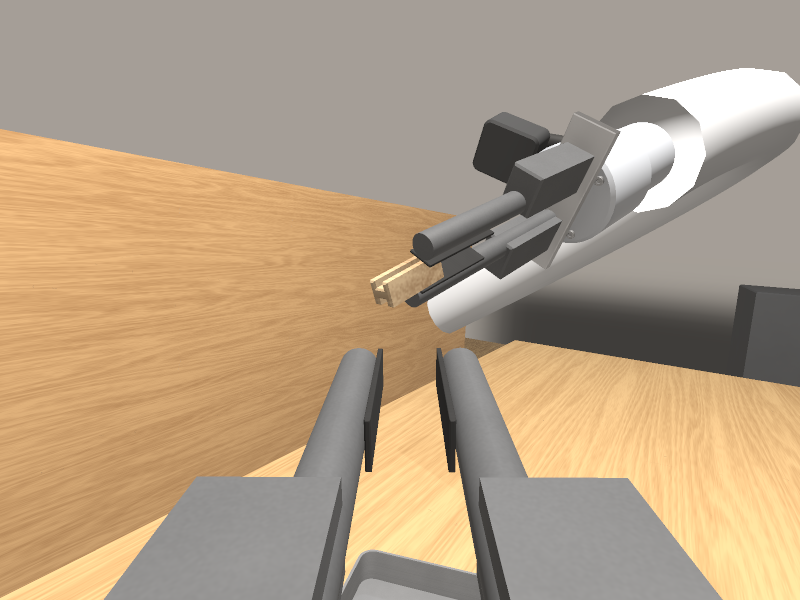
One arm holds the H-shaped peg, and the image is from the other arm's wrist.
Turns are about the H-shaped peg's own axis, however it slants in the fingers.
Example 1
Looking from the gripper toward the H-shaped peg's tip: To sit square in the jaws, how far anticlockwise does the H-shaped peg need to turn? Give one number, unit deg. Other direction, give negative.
+31
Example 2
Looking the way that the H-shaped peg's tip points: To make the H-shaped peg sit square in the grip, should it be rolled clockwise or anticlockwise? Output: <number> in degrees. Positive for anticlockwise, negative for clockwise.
+31
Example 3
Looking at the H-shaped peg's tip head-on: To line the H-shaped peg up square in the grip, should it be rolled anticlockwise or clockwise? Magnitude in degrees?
31° clockwise
